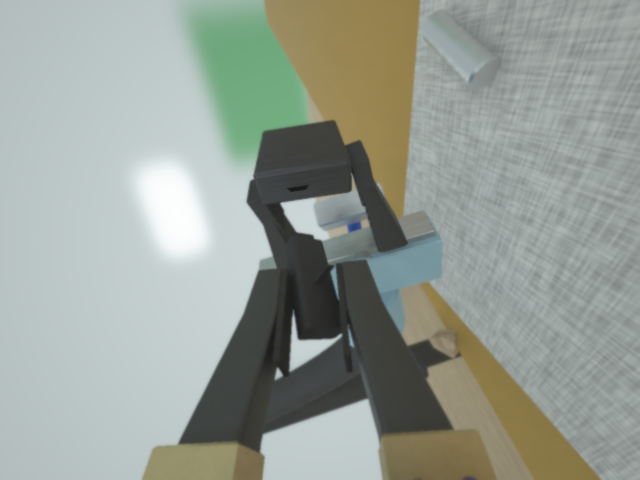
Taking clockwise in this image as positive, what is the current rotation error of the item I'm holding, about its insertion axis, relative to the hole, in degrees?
+31°
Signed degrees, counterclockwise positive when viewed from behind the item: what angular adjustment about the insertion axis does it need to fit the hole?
+31
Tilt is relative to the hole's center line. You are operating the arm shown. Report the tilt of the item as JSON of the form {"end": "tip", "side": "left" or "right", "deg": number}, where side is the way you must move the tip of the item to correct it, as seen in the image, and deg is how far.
{"end": "tip", "side": "right", "deg": 7}
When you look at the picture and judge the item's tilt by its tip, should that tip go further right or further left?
The tip should go further right.
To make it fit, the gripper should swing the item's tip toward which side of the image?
Right
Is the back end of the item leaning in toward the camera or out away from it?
away
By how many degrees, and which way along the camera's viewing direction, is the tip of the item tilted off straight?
5° toward the camera
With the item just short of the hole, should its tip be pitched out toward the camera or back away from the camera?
Back away from the camera
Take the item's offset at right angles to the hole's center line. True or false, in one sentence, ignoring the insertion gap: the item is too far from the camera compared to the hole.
True, it is too far from the camera.
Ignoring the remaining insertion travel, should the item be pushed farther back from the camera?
No.
